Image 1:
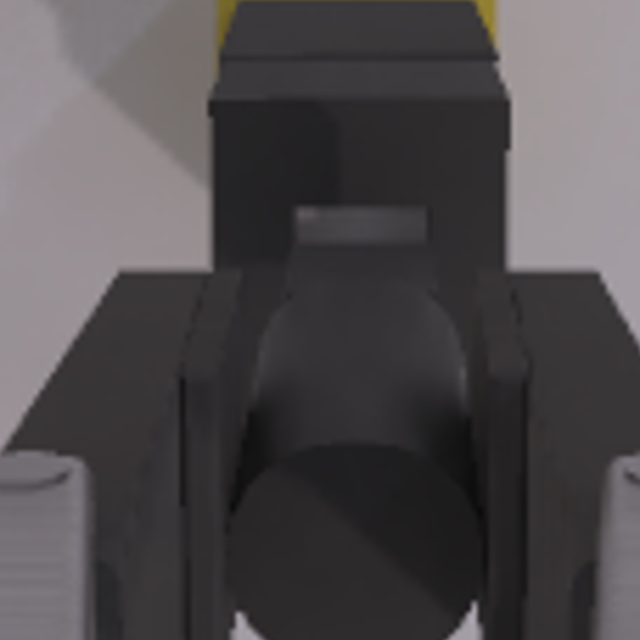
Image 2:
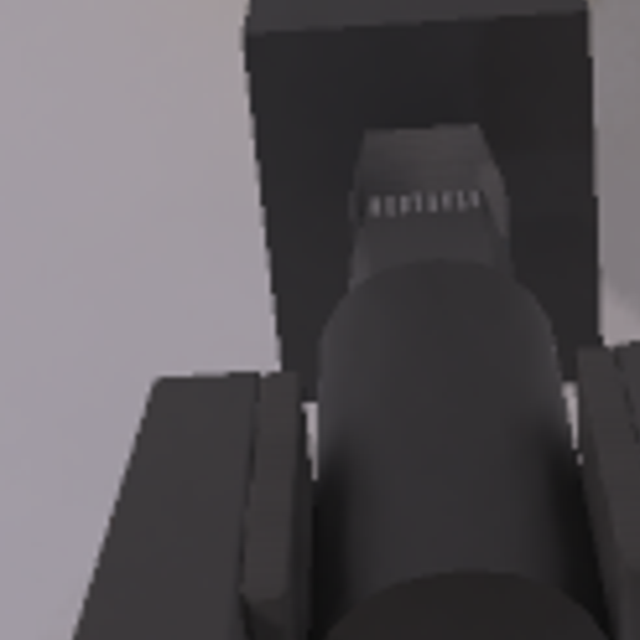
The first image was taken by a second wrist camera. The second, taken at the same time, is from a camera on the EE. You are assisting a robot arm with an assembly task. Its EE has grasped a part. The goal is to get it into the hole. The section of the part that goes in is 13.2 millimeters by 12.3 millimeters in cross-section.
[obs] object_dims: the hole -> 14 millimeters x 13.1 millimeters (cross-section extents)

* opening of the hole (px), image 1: [362, 279]
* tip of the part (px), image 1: [362, 314]
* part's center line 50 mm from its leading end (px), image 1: [356, 517]
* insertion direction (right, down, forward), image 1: [-0.02, -0.22, 0.98]
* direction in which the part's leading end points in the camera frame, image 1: [0.00, -0.22, 0.98]
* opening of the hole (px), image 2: [427, 207]
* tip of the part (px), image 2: [431, 271]
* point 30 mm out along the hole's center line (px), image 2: [433, 363]
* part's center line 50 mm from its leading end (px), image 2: [458, 622]
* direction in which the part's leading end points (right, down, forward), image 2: [-0.06, -0.45, 0.89]
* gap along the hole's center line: 13.1 mm
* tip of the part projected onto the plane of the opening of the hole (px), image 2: [428, 209]
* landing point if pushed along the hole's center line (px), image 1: [361, 277]
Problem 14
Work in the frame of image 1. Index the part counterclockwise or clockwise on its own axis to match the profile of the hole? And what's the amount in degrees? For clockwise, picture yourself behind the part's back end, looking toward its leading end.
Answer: 0°
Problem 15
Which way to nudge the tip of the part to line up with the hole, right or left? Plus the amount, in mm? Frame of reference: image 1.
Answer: right, 0.1 mm
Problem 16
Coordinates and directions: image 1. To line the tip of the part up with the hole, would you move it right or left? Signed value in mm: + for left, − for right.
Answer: -0.1
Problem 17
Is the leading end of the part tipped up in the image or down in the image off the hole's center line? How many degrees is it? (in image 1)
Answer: 0°
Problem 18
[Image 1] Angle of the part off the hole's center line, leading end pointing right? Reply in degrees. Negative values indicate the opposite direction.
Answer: 1
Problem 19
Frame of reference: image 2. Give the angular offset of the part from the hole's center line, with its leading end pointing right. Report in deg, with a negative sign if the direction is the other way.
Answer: -1
